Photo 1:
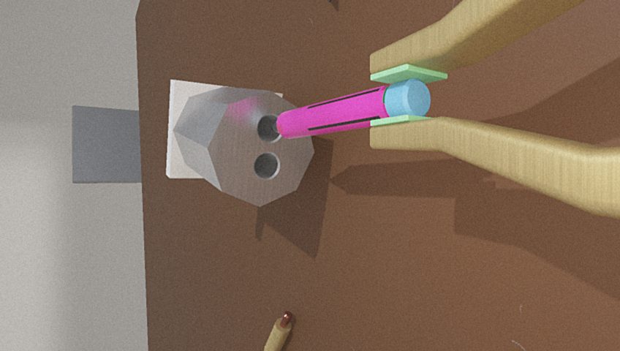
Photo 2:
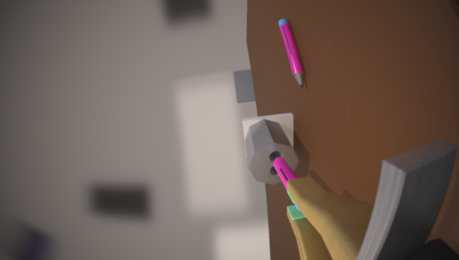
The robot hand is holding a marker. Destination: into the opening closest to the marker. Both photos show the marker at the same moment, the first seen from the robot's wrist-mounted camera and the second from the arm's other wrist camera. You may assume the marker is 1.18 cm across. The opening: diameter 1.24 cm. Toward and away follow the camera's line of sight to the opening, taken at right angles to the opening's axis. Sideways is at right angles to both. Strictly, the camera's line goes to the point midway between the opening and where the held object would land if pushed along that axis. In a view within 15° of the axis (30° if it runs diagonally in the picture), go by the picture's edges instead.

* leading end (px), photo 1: [271, 128]
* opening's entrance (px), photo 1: [270, 128]
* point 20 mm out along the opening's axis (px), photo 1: [291, 134]
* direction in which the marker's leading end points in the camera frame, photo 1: [-0.56, 0.00, 0.83]
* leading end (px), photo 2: [275, 157]
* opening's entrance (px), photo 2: [275, 156]
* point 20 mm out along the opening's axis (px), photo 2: [279, 168]
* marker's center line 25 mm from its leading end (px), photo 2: [281, 167]
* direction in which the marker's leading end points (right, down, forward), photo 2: [0.01, -0.20, 0.98]
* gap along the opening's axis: 1.9 mm
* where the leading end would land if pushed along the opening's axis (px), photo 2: [275, 156]
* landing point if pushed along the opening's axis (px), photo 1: [270, 128]
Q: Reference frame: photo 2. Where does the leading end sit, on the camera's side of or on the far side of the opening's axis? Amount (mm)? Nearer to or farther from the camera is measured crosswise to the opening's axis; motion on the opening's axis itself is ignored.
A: 0.2 mm to the camera's side
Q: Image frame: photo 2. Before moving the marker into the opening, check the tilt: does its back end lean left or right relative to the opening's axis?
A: right
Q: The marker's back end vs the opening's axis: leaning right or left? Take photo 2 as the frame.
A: right
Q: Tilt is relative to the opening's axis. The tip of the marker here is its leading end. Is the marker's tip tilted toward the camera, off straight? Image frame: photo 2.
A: No.
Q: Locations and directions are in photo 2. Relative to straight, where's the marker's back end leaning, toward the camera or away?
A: It's leaning toward the camera.
